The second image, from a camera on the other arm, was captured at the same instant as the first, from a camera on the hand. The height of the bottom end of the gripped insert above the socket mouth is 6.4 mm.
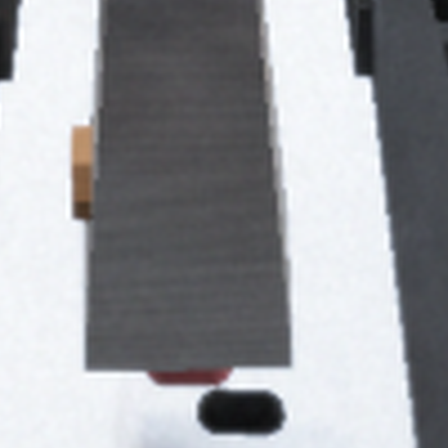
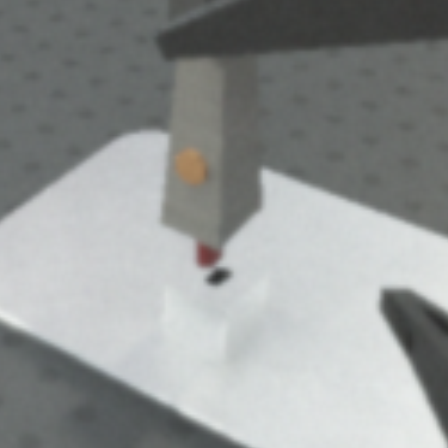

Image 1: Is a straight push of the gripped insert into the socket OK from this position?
Not yet. Swing the gripped insert's rear end 5.7° to the right, pivoting on its tip. Shift the gripped insert 4.0 mm to the right and 1.1 mm away from the viewer. Then guide it straight in.

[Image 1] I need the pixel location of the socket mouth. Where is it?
(241, 412)

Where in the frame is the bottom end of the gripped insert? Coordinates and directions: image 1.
(188, 366)

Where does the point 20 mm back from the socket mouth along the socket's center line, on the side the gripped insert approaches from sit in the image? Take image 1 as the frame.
(274, 256)

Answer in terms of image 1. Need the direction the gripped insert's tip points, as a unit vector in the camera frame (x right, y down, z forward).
[0.08, 0.60, 0.80]

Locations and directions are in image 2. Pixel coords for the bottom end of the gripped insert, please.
(209, 259)

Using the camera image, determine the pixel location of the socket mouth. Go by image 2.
(218, 276)

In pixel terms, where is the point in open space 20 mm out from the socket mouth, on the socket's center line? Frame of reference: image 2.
(229, 181)

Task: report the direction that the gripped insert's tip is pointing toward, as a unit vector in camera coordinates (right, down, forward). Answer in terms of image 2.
[0.08, 0.71, 0.70]

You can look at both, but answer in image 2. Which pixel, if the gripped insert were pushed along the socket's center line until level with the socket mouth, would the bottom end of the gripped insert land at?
(206, 288)

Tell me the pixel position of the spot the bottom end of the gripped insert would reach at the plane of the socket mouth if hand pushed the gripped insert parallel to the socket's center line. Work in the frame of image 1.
(179, 413)

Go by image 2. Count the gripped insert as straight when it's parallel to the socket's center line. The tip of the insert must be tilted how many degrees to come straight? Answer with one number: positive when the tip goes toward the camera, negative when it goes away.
+4.9°

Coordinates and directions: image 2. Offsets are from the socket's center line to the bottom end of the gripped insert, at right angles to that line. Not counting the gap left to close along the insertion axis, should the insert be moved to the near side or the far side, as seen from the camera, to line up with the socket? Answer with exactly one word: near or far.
far

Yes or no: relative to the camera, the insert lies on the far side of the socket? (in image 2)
No

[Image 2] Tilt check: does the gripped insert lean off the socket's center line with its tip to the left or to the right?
Right

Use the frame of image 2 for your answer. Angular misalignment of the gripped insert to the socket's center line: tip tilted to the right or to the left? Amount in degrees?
3.0° right
